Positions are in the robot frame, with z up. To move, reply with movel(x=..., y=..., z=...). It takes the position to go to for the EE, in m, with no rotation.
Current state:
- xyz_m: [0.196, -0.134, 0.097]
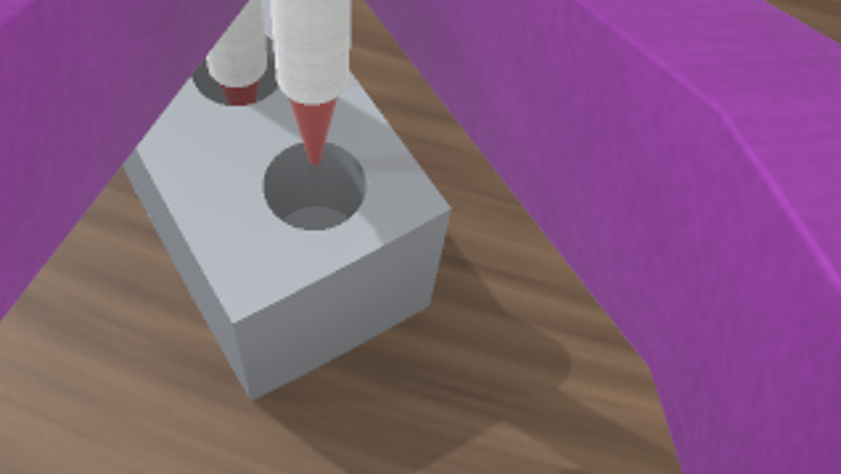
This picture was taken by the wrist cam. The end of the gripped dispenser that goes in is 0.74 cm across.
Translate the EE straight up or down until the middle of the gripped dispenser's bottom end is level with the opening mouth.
movel(x=0.196, y=-0.134, z=0.096)
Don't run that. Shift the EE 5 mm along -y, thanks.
movel(x=0.196, y=-0.139, z=0.097)
